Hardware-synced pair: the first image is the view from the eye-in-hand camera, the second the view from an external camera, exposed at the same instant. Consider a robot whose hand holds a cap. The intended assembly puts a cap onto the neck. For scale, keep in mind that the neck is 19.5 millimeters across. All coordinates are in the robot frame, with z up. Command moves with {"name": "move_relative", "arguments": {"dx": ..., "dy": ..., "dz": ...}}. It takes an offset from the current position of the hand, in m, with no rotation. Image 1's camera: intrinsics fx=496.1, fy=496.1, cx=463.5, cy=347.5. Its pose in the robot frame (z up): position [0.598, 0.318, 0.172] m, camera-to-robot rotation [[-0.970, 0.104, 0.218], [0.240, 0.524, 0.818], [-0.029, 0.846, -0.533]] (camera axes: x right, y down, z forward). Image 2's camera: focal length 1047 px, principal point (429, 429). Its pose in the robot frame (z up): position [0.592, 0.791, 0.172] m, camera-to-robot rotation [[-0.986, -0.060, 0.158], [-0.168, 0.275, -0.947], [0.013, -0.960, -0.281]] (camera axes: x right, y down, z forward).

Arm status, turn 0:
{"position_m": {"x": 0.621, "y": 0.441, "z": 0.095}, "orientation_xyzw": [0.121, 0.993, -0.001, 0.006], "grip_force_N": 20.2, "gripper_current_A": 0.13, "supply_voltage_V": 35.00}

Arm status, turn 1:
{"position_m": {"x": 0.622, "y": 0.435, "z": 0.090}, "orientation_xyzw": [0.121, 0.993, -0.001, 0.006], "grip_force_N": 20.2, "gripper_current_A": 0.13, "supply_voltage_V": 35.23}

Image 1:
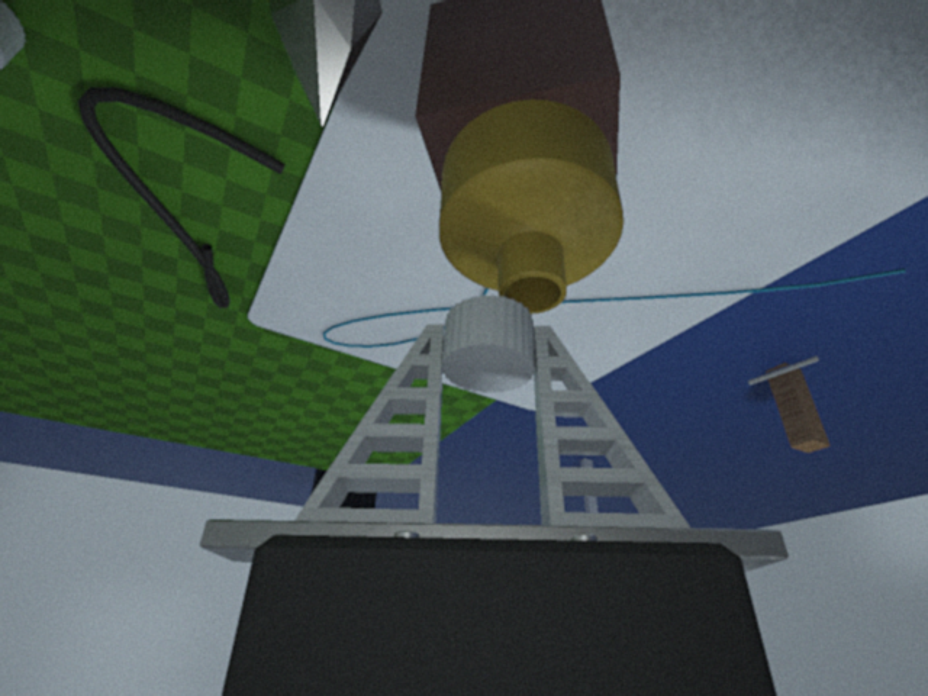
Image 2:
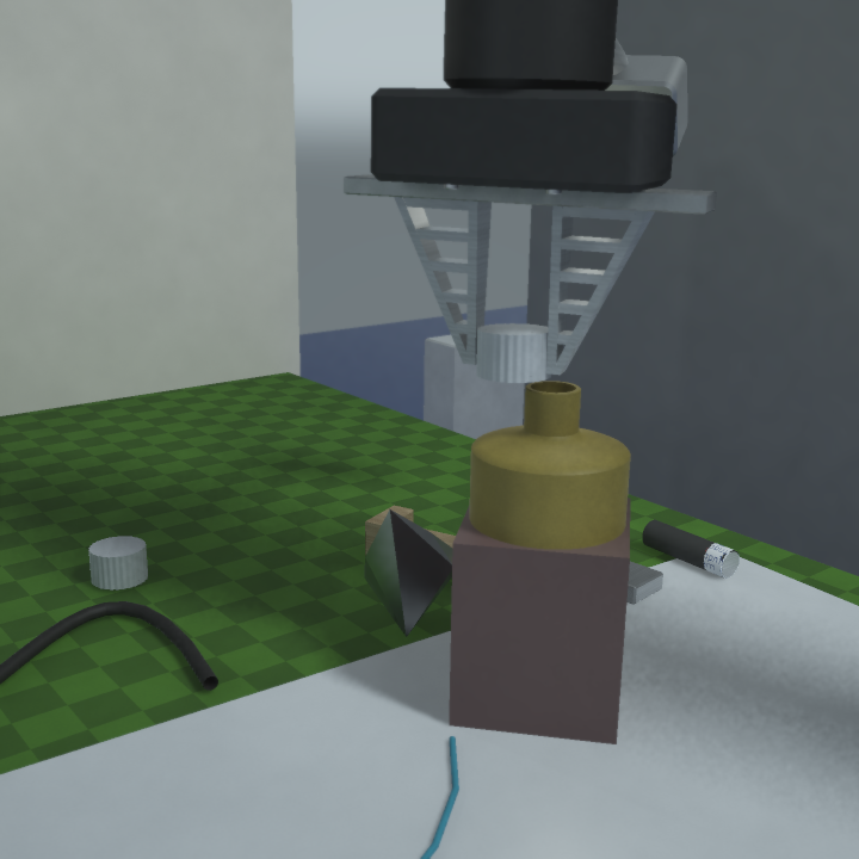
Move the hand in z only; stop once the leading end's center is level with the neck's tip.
{"name": "move_relative", "arguments": {"dx": 0.000, "dy": 0.000, "dz": -0.005}}
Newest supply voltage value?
35.23 V
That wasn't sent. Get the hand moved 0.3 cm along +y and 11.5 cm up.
{"name": "move_relative", "arguments": {"dx": 0.000, "dy": 0.003, "dz": 0.115}}
